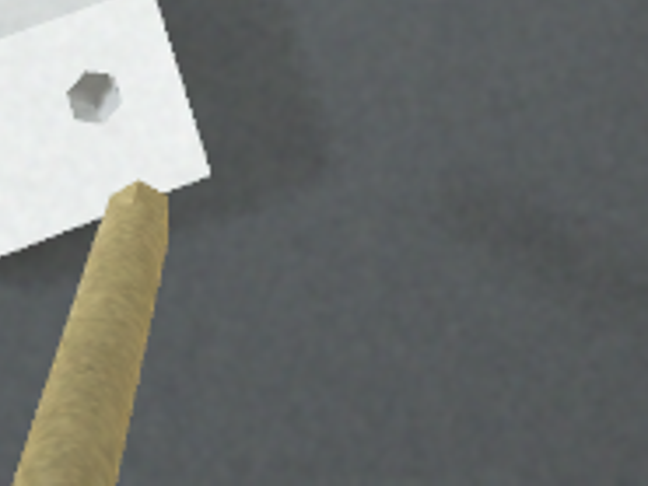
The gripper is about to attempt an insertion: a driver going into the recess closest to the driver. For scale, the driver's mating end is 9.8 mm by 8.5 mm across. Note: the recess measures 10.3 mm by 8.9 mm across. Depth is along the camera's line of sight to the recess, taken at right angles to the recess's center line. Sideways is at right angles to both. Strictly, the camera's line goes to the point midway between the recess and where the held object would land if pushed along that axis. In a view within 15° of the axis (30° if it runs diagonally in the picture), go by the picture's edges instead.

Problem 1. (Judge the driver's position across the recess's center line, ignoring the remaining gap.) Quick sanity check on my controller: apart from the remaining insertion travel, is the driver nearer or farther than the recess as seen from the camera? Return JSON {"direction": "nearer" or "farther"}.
{"direction": "farther"}
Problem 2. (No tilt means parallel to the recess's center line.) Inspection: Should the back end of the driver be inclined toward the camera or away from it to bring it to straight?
The back end should be inclined 8° away from the camera.
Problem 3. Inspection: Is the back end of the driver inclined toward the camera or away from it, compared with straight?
The back end is inclined 8° toward the camera.
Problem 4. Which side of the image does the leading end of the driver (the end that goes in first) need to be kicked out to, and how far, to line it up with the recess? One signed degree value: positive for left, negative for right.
15°
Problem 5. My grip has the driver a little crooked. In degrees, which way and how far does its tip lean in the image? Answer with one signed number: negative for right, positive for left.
-15°
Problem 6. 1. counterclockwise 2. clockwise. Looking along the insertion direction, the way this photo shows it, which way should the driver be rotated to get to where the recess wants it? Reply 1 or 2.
1
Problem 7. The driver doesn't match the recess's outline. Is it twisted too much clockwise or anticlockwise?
clockwise
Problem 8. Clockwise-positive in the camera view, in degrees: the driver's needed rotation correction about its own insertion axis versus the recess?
-17°
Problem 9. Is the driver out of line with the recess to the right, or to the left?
left
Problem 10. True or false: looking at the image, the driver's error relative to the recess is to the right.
False
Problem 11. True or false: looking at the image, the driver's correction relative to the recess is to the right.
True
